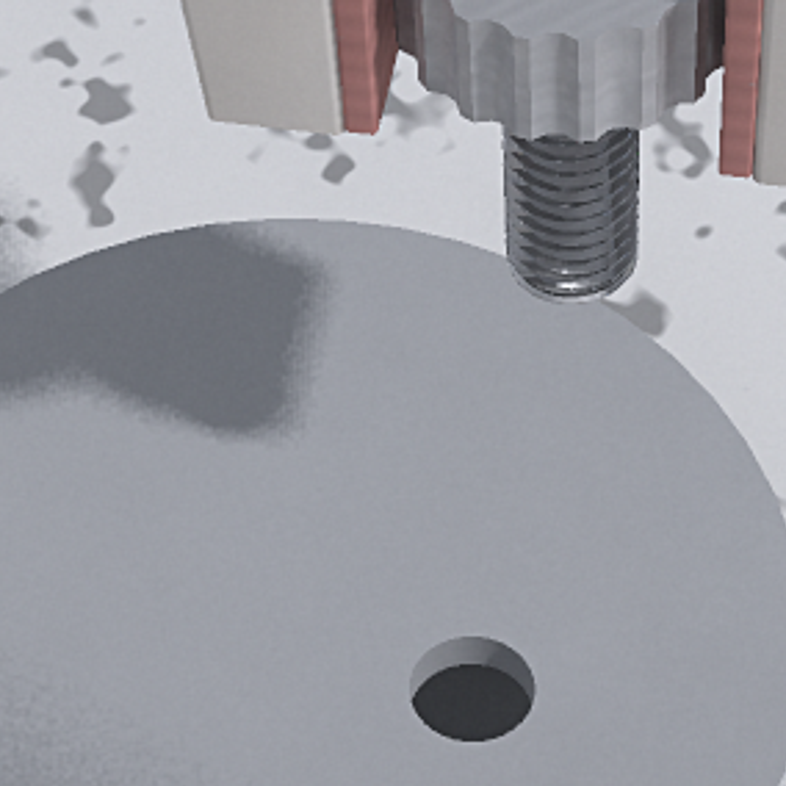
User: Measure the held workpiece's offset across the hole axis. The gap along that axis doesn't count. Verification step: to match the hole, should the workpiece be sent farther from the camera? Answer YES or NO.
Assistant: NO
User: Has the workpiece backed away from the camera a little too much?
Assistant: Yes
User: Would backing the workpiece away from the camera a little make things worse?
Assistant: Yes
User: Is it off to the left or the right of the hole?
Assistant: right
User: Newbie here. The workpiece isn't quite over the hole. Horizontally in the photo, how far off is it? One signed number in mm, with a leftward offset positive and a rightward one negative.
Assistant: -6.1 mm
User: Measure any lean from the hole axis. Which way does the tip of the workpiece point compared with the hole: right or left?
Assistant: Right
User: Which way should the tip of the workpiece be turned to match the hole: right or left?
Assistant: Left
